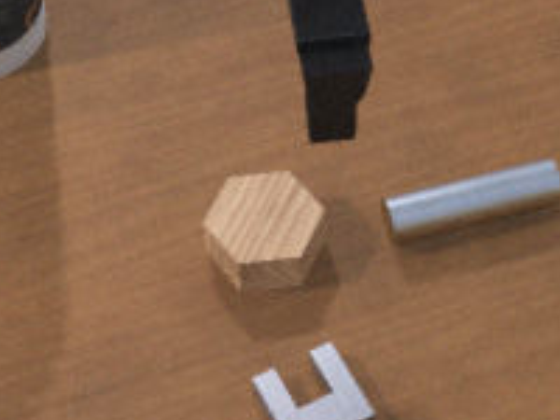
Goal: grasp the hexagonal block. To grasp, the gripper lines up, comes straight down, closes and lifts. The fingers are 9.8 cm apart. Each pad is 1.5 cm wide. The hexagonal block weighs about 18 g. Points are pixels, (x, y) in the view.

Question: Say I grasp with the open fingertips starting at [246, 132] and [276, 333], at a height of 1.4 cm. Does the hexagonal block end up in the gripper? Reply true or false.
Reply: true
